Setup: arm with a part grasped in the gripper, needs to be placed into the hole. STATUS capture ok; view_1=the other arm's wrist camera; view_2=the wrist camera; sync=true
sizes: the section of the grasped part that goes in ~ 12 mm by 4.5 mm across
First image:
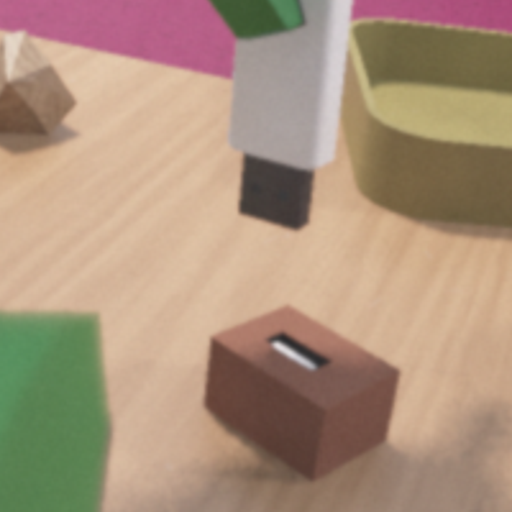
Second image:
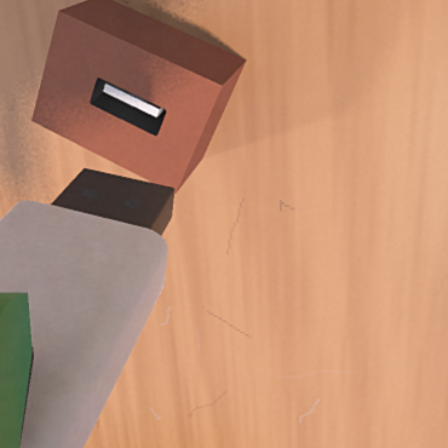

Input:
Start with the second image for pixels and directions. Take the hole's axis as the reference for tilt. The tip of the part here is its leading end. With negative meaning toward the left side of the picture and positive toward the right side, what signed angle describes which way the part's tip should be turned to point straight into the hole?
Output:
+3°

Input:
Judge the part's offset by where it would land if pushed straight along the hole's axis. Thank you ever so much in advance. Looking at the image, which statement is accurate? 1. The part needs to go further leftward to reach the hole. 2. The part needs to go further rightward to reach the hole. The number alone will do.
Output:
1

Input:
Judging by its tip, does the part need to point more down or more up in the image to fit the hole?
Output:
down

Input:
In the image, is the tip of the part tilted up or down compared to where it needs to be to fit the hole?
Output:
up

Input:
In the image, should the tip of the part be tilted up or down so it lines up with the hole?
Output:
down

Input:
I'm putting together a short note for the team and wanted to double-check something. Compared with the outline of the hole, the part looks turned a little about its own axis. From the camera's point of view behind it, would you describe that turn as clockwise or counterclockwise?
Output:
Counterclockwise

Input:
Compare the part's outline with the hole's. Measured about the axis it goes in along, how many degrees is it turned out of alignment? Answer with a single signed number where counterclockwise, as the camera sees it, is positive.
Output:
+15 degrees

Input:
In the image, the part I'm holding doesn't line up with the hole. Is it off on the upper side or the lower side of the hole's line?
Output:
lower
